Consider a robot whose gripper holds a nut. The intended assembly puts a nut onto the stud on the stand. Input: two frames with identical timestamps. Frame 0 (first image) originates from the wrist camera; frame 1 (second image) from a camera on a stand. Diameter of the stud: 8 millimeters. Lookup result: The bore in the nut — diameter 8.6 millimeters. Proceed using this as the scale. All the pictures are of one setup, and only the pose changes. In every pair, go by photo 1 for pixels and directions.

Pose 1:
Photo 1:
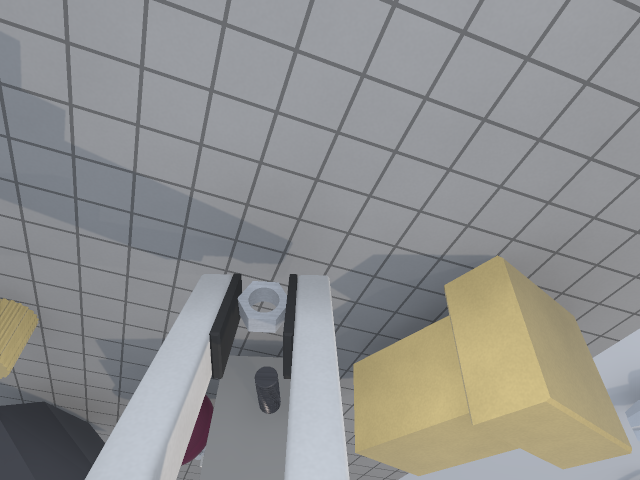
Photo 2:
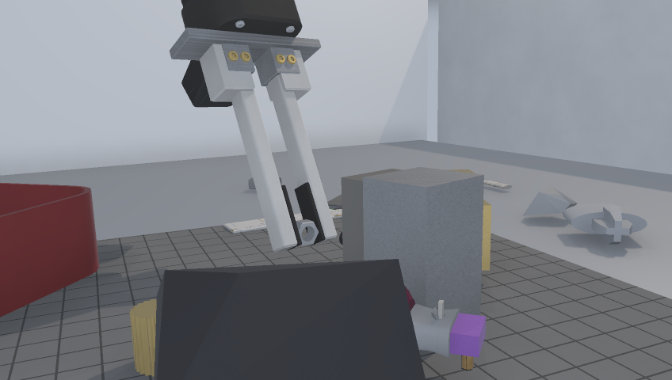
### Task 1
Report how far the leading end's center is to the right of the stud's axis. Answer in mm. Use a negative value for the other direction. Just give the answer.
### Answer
1.8
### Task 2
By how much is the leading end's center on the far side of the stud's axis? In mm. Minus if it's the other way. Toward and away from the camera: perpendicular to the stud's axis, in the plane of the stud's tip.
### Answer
3.7
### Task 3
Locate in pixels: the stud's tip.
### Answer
(266, 376)
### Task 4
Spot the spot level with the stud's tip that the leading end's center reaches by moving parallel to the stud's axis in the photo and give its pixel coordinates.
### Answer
(270, 365)

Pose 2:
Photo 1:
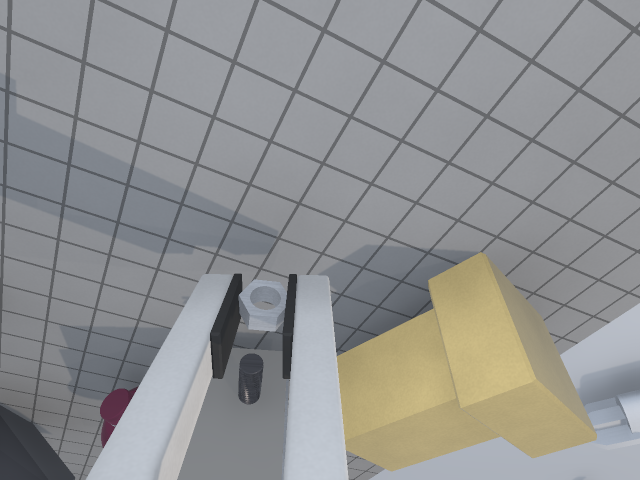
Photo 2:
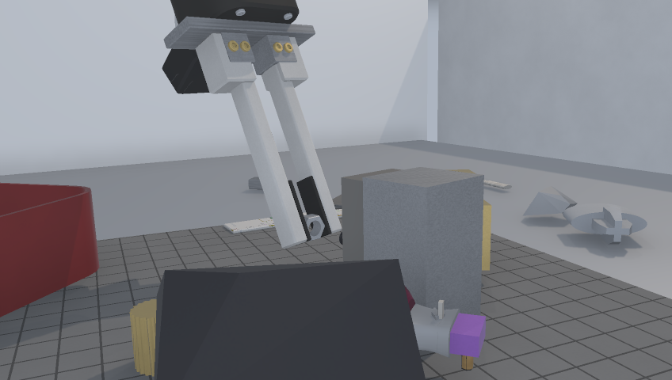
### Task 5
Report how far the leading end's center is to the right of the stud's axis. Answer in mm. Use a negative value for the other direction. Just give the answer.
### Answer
2.4
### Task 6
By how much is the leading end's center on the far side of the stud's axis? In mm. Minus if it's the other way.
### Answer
0.4
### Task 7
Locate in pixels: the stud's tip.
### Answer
(251, 363)
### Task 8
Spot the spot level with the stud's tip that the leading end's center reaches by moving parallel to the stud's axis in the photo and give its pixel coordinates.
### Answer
(258, 362)

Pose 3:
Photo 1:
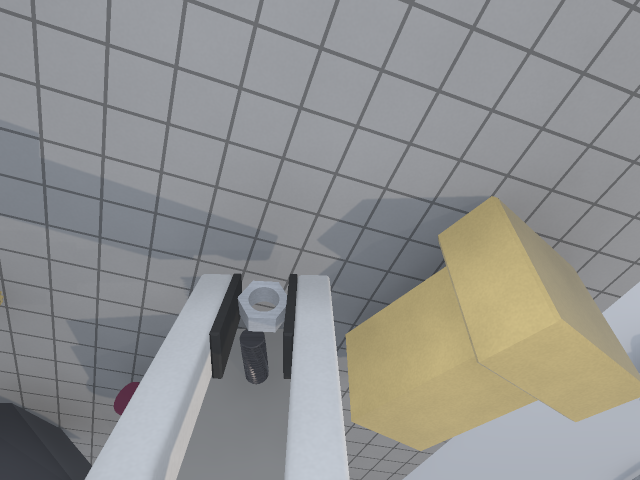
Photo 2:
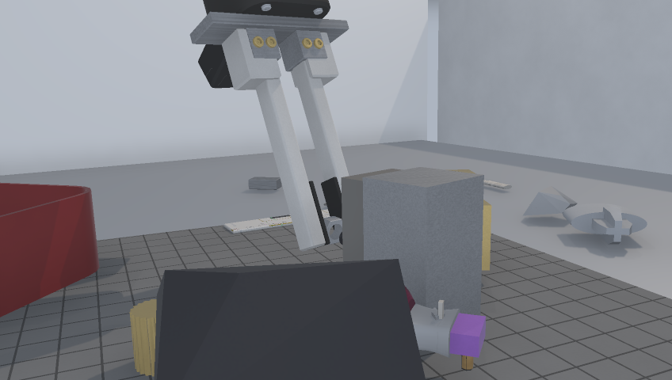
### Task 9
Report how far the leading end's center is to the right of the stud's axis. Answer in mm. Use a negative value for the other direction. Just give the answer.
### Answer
4.3
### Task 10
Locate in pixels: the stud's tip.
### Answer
(252, 337)
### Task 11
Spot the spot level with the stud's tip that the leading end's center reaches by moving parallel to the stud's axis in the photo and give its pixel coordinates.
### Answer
(266, 337)

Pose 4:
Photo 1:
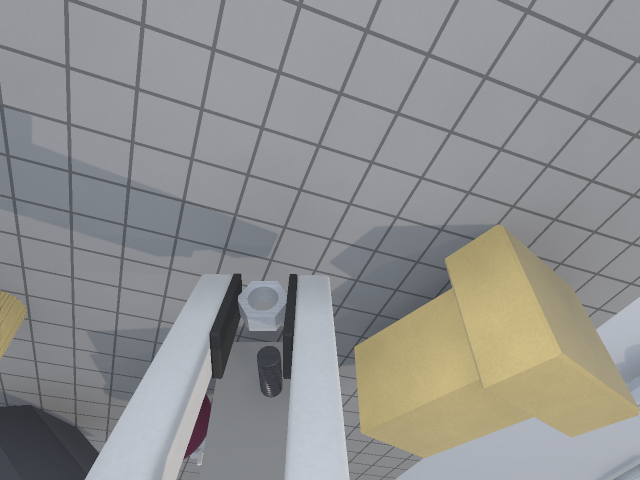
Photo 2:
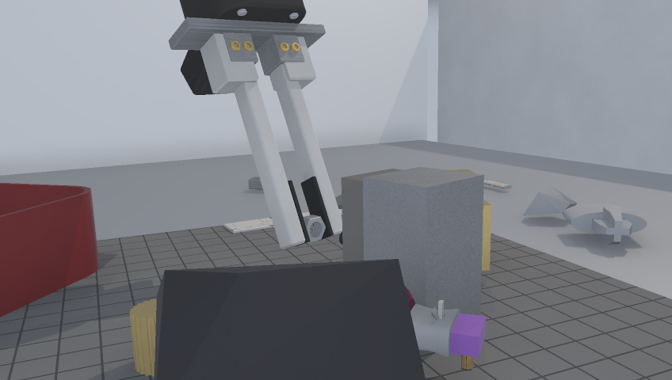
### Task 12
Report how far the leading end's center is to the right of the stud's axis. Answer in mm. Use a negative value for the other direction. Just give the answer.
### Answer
0.0
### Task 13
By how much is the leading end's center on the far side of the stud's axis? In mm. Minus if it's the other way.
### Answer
0.0
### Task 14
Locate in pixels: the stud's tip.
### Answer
(268, 355)
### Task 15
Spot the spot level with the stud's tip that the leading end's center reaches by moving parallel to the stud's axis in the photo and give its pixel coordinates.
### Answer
(268, 355)

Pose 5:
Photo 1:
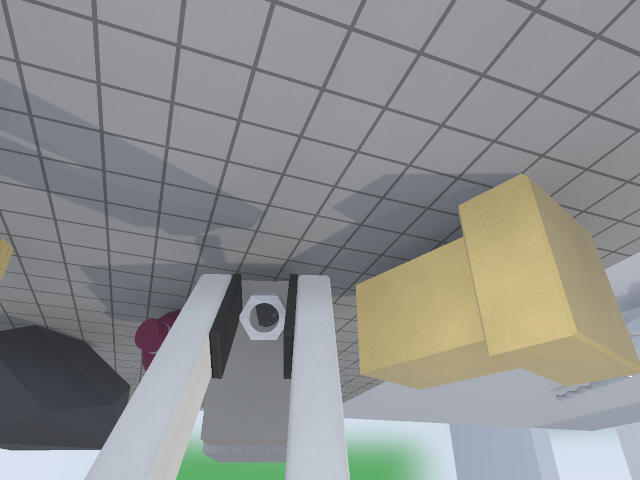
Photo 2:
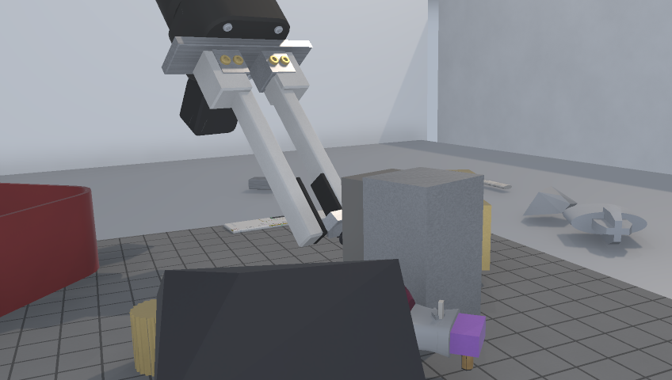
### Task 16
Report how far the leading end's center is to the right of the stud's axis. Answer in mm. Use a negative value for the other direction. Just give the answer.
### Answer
-0.9
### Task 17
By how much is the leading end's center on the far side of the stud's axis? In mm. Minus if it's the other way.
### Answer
-3.7
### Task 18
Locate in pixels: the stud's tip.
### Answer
(267, 306)
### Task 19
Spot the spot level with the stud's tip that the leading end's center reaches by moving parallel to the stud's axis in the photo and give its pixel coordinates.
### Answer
(266, 317)

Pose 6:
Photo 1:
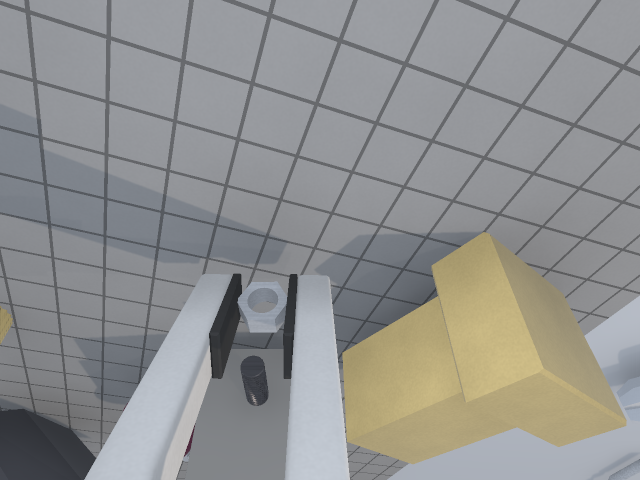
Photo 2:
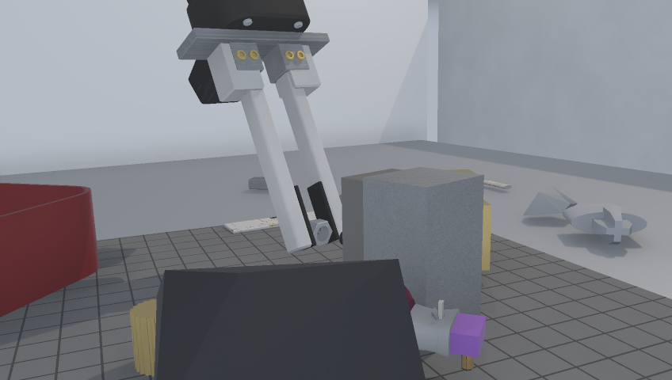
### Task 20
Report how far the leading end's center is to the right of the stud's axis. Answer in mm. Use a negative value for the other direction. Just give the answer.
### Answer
6.2
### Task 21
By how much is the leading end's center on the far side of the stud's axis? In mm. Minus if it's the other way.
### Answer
2.3
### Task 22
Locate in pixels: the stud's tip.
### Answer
(252, 365)
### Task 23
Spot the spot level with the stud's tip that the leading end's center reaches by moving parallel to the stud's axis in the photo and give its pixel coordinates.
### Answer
(270, 355)
